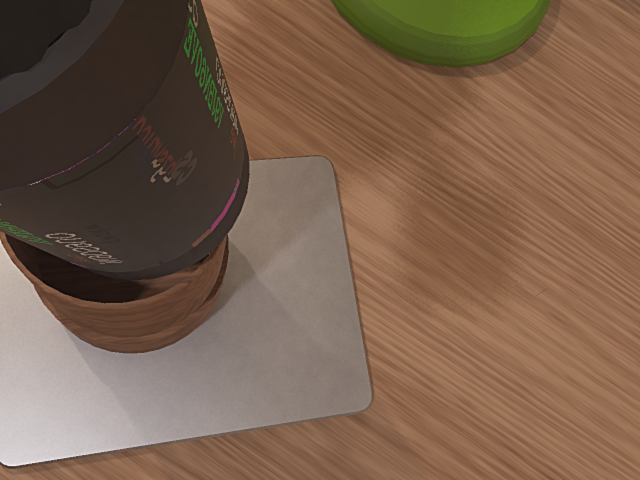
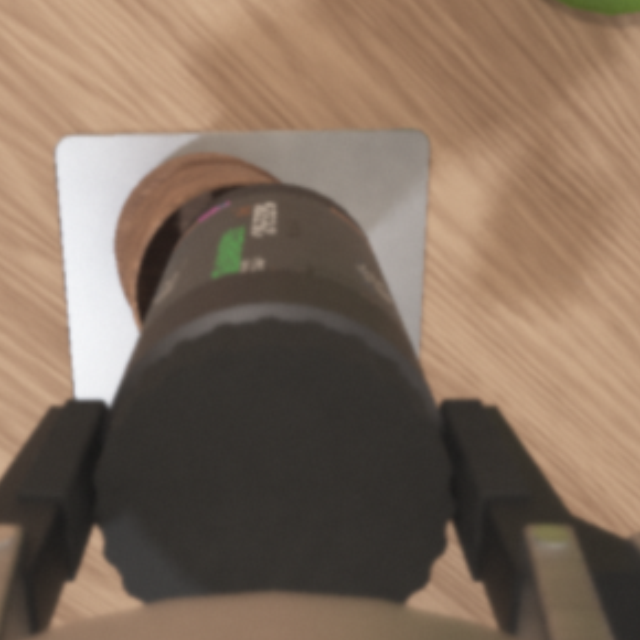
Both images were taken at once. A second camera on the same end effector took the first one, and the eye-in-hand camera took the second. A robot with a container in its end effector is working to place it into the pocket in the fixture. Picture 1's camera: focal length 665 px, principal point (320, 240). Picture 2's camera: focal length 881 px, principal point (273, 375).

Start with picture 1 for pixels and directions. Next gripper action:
Tilt the container's back end 12° right and 3° away from the camera, pivoting on its leading end. Shift the container 7.9 mm left and 2.1 mm toward the camera. Then slide it straight in.
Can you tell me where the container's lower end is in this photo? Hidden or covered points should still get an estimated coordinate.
(142, 174)
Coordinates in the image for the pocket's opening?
(116, 195)
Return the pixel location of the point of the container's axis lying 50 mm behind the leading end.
(77, 101)
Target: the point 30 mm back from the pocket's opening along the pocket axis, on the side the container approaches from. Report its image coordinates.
(104, 151)
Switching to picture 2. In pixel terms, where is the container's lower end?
(273, 286)
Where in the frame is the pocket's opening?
(242, 292)
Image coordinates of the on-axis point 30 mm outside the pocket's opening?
(262, 318)
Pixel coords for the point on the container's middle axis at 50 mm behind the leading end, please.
(273, 349)
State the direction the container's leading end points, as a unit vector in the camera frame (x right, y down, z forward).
[0.00, -0.38, 0.92]
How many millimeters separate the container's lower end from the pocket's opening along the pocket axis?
7.0 mm
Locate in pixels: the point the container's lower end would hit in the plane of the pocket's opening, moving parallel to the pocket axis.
(268, 281)
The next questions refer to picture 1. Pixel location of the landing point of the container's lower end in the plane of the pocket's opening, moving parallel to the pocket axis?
(144, 183)
